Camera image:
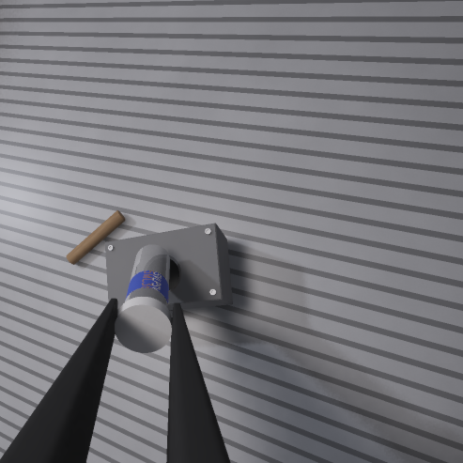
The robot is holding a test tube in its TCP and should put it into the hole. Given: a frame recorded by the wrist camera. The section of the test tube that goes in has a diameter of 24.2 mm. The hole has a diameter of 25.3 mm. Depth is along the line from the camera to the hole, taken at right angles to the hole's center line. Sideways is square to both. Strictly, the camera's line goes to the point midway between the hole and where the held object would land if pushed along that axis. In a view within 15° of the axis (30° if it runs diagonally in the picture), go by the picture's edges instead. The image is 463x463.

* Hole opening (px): x=161, y=274
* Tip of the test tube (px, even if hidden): x=152, y=260
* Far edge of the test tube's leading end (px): x=137, y=256
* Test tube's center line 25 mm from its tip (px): x=150, y=275
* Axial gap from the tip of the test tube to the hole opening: 10.8 mm
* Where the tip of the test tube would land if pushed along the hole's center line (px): x=157, y=262
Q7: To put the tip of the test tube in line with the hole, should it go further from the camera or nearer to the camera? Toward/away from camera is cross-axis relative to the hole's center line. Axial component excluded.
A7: Nearer
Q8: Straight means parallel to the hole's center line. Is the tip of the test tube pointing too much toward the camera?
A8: No
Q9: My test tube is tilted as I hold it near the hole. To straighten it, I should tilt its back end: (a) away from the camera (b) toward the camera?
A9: a
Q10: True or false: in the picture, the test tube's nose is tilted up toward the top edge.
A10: True
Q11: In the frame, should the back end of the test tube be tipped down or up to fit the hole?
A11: up
